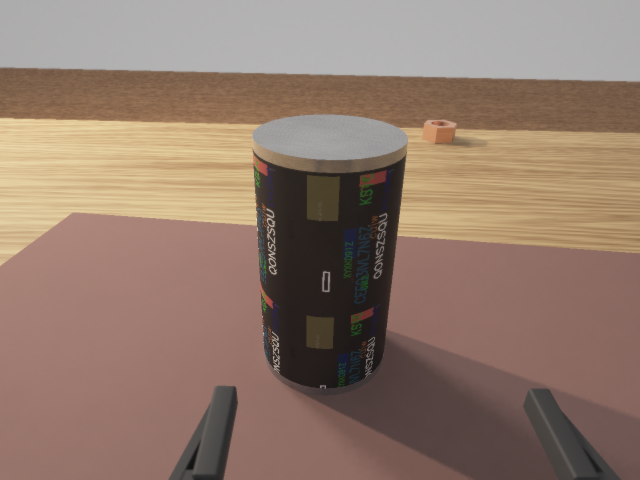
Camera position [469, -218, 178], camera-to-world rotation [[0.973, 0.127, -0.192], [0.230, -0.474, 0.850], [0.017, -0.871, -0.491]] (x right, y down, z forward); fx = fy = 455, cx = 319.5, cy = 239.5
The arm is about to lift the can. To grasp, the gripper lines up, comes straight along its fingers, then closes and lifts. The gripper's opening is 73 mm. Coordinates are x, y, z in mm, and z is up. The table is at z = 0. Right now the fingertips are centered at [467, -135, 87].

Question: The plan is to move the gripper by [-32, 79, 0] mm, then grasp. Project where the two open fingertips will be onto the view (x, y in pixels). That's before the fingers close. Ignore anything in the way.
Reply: [239, 233] and [415, 235]

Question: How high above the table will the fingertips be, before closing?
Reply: 87 mm

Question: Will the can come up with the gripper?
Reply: No.
